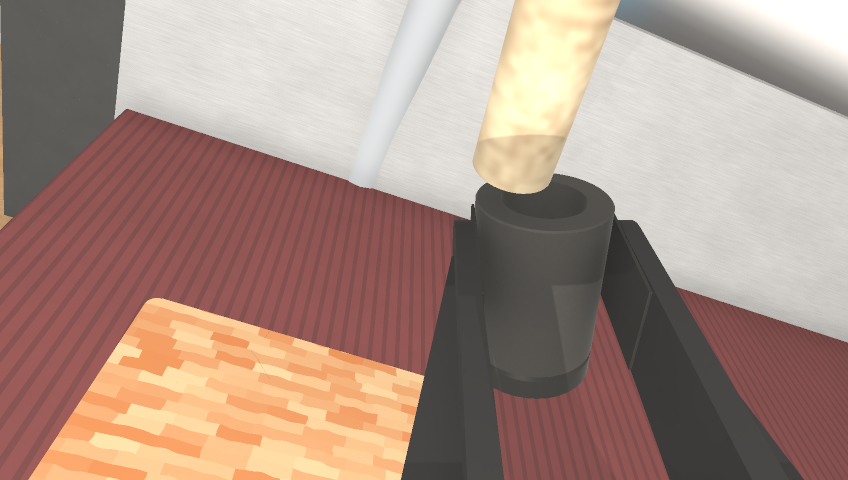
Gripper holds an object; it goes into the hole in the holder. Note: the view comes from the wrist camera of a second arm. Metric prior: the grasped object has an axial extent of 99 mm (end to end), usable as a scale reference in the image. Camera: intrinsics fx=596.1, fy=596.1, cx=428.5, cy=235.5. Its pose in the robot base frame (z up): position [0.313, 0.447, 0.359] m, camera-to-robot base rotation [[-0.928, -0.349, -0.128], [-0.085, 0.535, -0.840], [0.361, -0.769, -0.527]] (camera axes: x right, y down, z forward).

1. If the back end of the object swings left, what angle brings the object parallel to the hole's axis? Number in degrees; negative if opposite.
12
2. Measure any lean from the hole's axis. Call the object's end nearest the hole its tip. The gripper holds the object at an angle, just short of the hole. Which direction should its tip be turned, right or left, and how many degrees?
Right, 12 degrees
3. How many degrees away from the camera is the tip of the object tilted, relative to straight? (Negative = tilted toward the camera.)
12°
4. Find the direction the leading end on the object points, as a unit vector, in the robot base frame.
[-0.18, -0.17, -0.97]
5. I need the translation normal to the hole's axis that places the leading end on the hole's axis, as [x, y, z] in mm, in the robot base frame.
[-6.9, -0.4, 2.7]
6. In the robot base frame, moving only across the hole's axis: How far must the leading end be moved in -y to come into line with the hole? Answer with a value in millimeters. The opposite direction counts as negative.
0.4
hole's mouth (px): [544, 198]
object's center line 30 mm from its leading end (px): [555, 33]
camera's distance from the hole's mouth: 13.3 cm
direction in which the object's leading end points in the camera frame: [-0.17, 0.72, 0.67]
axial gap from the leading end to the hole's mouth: 7.2 mm
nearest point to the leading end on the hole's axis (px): [547, 168]
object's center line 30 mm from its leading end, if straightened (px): [522, 19]
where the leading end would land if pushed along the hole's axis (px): [509, 198]
